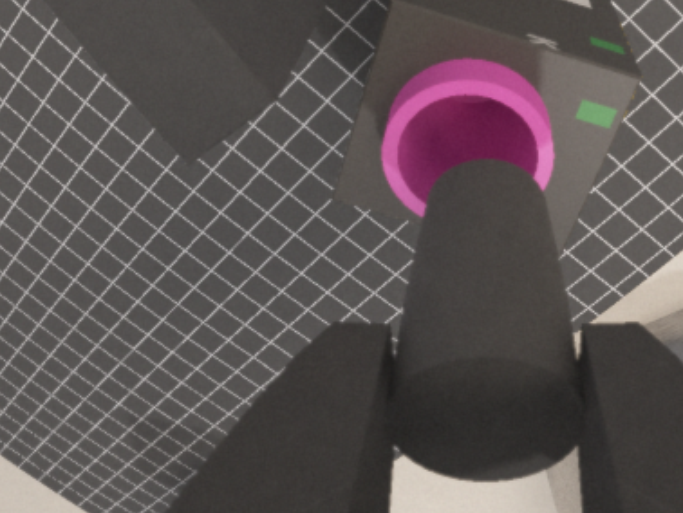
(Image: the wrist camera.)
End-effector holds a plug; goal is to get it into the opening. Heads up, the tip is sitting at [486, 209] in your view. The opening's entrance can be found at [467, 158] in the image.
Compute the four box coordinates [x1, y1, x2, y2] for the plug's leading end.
[426, 159, 546, 255]
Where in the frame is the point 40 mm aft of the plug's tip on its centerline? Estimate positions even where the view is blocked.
[485, 393]
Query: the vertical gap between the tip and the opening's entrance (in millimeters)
7.1 mm
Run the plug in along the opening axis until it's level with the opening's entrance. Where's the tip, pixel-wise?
[486, 186]
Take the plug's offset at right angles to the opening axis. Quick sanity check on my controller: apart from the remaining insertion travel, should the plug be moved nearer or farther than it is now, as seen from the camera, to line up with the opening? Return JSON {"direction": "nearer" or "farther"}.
{"direction": "nearer"}
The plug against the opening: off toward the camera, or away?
away
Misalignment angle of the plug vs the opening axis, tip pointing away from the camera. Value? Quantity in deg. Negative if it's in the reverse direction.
-3
